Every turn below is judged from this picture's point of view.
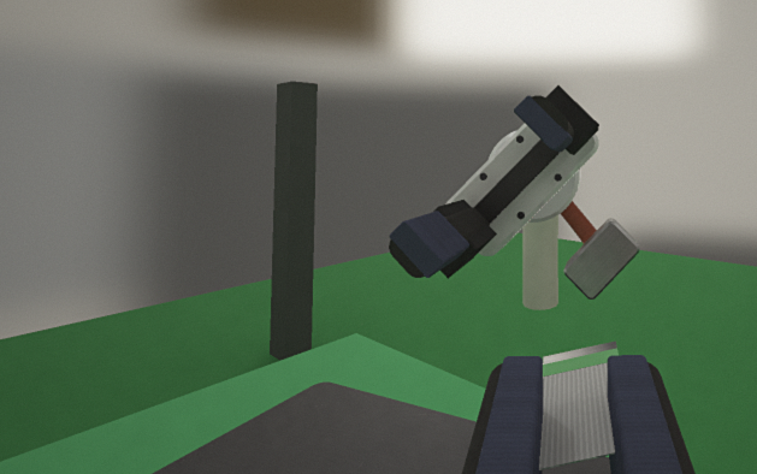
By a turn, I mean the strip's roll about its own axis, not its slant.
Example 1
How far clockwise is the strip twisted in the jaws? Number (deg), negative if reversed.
-12
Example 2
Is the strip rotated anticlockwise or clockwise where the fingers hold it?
Anticlockwise
